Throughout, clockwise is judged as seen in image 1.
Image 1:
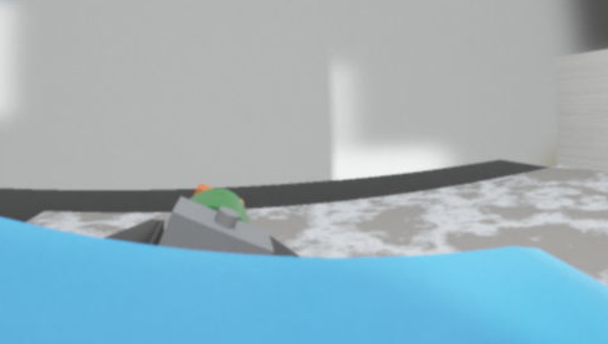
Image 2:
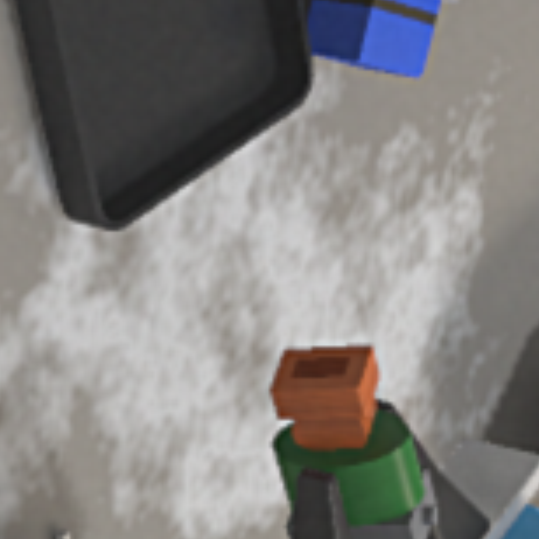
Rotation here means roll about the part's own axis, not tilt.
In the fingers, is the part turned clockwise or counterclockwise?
Clockwise

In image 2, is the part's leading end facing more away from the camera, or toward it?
Toward

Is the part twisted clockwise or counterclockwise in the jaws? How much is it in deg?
Clockwise, 18°
